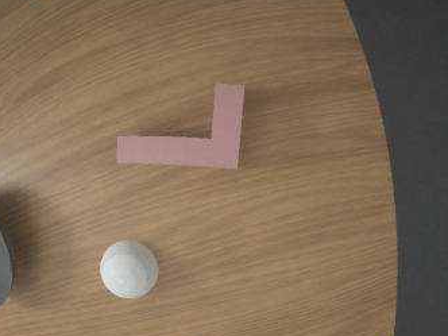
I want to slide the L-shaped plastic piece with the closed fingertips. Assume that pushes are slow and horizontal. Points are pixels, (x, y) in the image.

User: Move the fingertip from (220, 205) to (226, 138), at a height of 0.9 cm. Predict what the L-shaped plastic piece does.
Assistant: It slides, and turns counterclockwise by about 30° (seen from above).
